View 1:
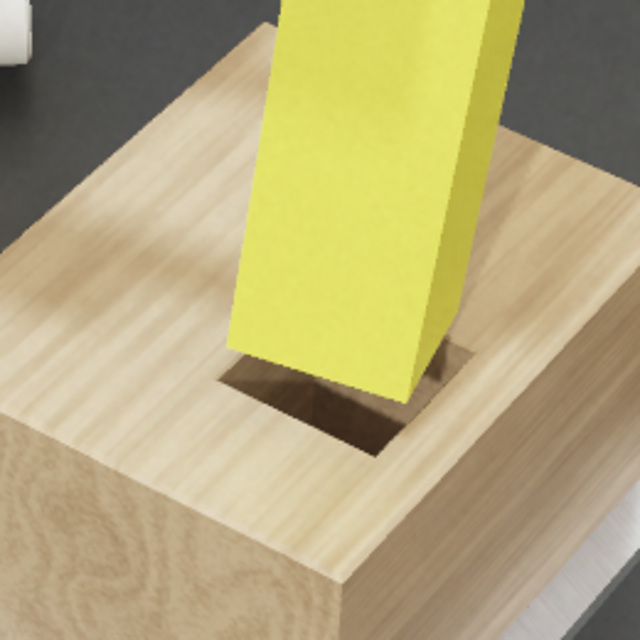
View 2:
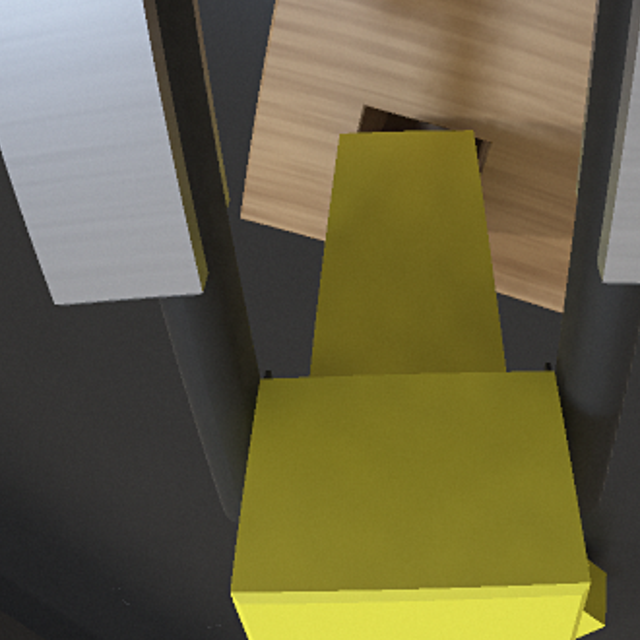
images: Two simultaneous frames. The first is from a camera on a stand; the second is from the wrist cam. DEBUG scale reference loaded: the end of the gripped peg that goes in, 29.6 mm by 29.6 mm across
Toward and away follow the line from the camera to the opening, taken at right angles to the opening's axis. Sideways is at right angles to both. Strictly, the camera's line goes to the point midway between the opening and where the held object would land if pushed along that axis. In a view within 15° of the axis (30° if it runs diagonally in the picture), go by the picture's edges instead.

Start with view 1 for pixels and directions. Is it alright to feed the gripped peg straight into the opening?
Not yet. Swing the gripped peg's rear end 6° left and 9° towards the camera, pivoting on its tip. Turn it 15° clockwise, as seen from its rear end. Move the gripped peg 1 mm right and 1 mm towards the camera. Then slide it straight in.

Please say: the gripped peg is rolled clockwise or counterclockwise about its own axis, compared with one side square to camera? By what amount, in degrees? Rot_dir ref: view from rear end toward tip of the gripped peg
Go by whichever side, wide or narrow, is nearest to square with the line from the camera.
12° clockwise
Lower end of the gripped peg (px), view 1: (343, 329)
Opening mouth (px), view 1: (347, 364)
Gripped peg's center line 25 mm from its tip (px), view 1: (370, 191)
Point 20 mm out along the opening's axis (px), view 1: (353, 267)
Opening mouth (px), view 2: (411, 177)
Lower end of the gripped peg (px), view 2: (407, 187)
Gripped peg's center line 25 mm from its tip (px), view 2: (408, 248)
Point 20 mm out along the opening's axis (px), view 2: (396, 218)
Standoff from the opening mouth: 7 mm
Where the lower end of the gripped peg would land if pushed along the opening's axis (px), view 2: (412, 174)
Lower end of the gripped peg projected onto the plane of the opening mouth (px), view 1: (341, 361)
